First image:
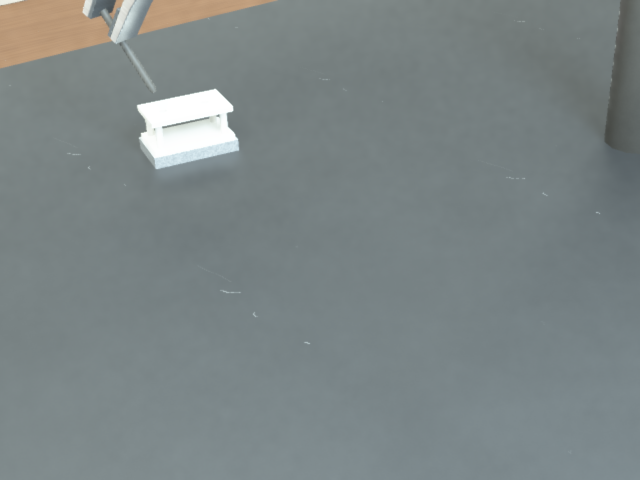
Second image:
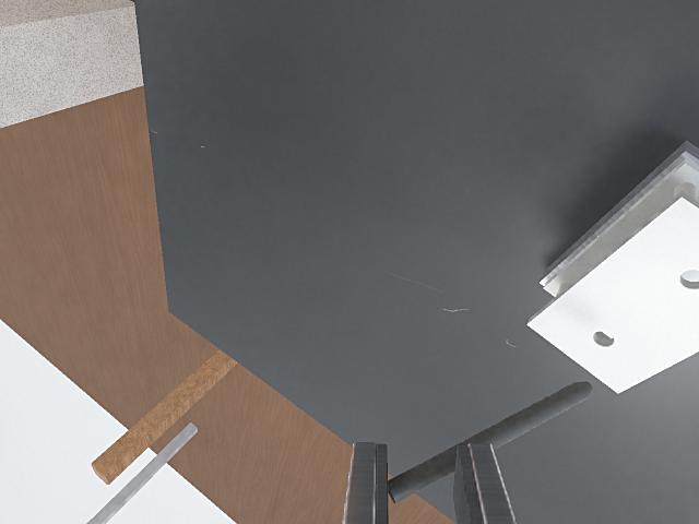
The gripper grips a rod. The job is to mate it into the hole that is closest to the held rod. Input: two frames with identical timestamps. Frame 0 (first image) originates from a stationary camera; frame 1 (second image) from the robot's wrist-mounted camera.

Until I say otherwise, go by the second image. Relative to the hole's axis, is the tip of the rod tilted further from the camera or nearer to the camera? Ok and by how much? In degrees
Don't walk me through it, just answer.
nearer, 3°
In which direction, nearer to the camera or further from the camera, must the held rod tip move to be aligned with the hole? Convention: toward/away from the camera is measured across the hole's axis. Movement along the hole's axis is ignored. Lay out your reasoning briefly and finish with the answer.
The second image: tip at [588, 386], hole at [603, 339]
The first image: tip at [154, 92], hole at [162, 110]
Let g be the gap along the axis, d the offset away from the second image's camera, and s the offset to the right in the second image
s ≈ -0.7 mm
In the second image it looks 13.5 mm out along the axis: 0.64 g + 0.77 d = 13.5
In the first image it looks 12.7 mm out along the axis: 0.92 g - 0.28 d - 0.28 s = 12.7
Solving: g = 15.1 mm, d = 5.0 mm
Answer: nearer
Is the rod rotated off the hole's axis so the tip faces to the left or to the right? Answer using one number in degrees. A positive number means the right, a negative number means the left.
34
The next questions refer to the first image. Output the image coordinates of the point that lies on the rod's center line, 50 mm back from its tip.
[112, 26]
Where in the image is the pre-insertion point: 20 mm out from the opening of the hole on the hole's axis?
[159, 83]
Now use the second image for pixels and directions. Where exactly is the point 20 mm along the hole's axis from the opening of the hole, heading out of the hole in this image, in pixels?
[591, 386]
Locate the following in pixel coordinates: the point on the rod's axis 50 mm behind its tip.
[432, 470]
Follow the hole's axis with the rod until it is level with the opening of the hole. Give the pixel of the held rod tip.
[597, 350]
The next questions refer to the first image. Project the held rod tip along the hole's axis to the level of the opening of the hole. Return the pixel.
[157, 113]
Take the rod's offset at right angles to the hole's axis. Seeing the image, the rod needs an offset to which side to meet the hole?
The right
